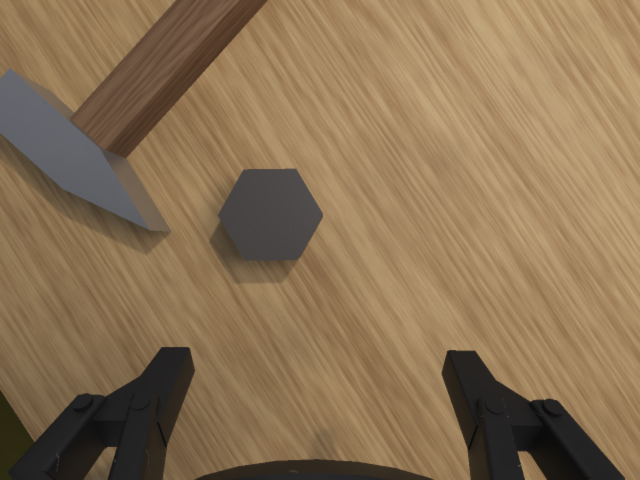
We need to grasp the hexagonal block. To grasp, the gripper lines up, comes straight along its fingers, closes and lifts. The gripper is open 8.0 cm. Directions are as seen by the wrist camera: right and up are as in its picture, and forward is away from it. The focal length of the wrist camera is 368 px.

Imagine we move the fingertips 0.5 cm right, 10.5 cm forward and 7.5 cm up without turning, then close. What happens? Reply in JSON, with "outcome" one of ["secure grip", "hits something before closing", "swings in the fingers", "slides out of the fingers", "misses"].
{"outcome": "hits something before closing"}
